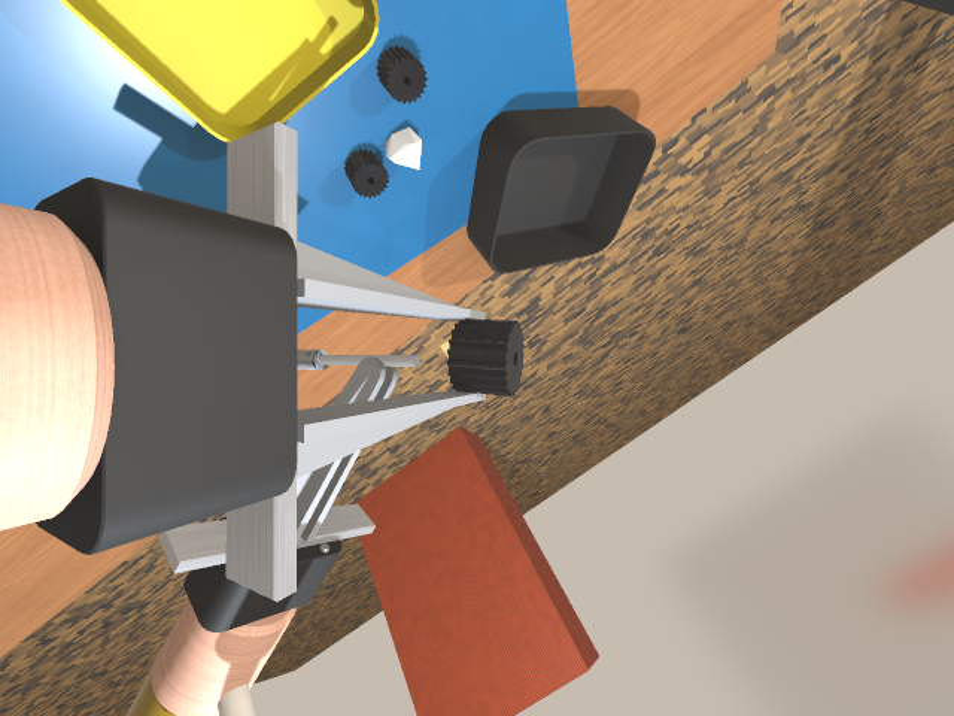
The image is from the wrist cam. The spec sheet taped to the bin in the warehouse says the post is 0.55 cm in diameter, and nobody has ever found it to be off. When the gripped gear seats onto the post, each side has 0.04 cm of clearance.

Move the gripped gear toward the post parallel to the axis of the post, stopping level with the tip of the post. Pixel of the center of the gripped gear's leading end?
(413, 354)
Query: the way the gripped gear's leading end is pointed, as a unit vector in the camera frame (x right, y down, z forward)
[-0.94, -0.06, 0.32]
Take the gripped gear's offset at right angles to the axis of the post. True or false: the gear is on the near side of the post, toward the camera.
True
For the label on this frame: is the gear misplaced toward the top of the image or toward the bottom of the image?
Top
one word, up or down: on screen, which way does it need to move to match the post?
down
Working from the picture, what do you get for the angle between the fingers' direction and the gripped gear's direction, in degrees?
102
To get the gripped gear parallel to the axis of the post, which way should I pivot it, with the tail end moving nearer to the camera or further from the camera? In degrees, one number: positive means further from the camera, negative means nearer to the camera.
-12
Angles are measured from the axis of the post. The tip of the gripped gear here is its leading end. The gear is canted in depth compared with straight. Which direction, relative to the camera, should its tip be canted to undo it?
Away from the camera
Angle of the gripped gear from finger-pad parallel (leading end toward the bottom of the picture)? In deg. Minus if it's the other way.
-4
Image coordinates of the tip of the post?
(416, 361)
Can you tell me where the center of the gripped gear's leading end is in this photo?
(461, 354)
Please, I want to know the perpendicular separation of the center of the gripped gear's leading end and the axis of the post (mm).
4.0
